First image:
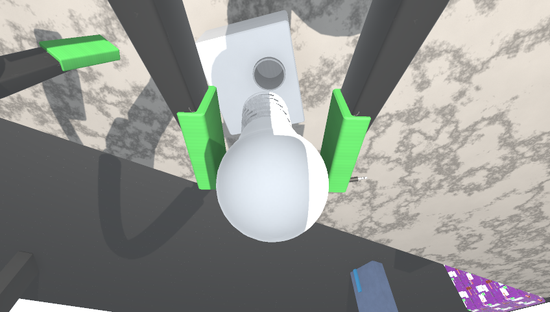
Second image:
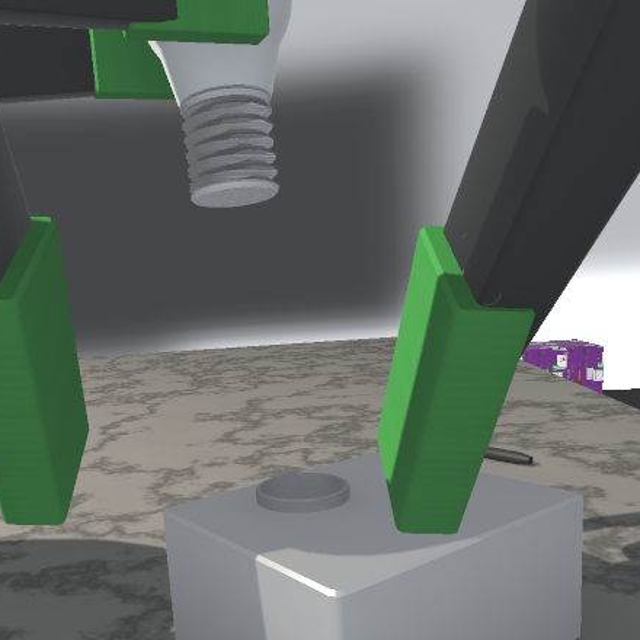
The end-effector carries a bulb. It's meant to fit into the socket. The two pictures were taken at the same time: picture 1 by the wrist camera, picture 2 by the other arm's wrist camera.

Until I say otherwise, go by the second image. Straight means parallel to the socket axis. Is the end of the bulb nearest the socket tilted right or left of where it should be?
right
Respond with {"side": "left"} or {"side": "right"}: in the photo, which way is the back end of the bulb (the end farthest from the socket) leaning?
{"side": "left"}
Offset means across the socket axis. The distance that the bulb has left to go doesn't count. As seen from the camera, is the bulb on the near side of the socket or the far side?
near
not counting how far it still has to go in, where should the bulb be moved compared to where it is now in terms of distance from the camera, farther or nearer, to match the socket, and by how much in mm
farther, 6 mm
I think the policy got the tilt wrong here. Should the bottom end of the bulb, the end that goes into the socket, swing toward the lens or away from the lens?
away
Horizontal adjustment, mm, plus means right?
14 mm
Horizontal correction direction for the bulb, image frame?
right
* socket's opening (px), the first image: (269, 75)
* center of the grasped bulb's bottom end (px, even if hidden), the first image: (264, 111)
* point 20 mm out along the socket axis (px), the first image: (268, 85)
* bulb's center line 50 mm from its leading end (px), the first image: (271, 176)
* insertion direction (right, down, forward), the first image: [0.01, -0.66, 0.75]
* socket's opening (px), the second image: (302, 485)
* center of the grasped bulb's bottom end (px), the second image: (235, 197)
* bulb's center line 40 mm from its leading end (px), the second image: (220, 51)
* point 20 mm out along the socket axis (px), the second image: (298, 423)
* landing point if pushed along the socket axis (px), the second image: (257, 493)
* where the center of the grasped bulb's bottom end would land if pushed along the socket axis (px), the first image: (269, 57)
